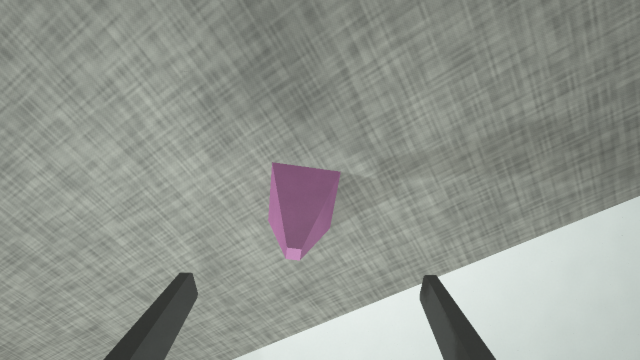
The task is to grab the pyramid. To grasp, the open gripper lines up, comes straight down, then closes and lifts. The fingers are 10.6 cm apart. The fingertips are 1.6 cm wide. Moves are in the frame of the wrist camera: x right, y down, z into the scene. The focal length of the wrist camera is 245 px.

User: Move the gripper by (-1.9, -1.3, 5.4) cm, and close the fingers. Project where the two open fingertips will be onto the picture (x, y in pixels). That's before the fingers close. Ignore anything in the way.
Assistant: (208, 231) and (361, 232)

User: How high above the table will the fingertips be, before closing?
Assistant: 5.0 cm

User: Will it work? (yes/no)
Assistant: yes
